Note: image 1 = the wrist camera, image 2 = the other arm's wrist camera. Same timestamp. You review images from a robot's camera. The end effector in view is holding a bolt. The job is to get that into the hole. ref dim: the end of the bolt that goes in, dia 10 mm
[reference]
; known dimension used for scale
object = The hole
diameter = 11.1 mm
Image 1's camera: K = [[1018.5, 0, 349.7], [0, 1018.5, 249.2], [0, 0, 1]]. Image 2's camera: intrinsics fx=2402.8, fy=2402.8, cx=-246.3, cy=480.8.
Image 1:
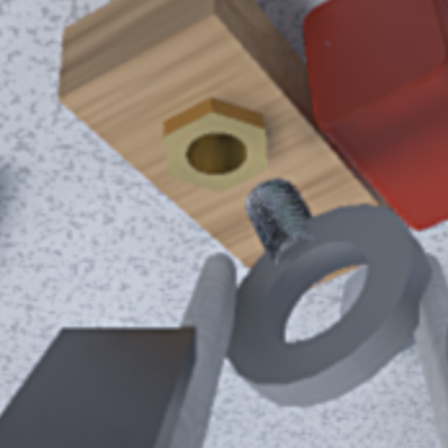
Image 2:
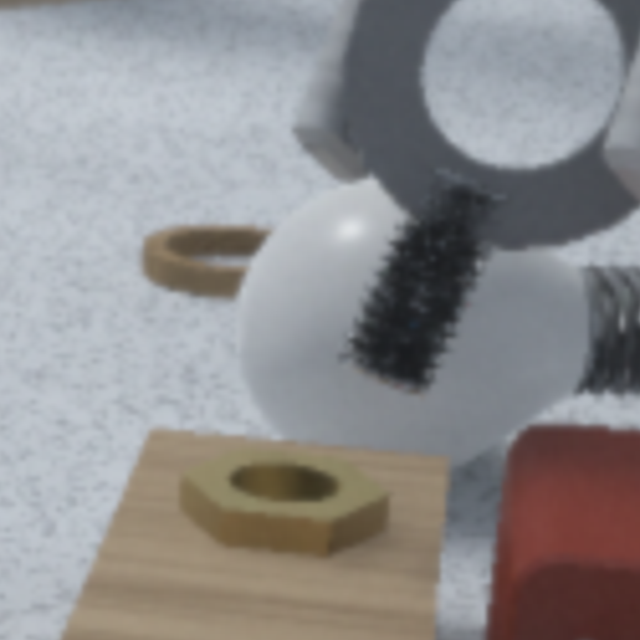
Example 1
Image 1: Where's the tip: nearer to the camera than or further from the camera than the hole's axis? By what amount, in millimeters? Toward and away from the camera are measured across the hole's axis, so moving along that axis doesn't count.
0.9 mm nearer
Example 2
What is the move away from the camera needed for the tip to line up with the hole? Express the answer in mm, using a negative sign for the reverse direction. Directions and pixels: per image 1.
+0.9
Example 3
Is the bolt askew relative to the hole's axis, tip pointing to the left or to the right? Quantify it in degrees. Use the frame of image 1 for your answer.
10 deg left
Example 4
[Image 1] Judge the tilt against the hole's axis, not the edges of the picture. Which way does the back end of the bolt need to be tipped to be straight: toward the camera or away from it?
The back end needs to be tipped away from the camera.
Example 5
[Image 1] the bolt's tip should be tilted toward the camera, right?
yes
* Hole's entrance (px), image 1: [216, 154]
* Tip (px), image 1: [273, 202]
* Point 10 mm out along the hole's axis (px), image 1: [219, 195]
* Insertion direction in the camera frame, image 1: [-0.13, -0.77, 0.62]
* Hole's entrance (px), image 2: [284, 482]
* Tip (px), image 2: [381, 375]
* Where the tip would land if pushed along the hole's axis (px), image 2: [367, 505]
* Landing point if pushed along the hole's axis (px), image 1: [267, 146]
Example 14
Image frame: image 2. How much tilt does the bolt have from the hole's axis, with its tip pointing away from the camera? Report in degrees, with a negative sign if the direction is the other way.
-10
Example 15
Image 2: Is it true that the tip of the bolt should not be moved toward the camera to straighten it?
Yes
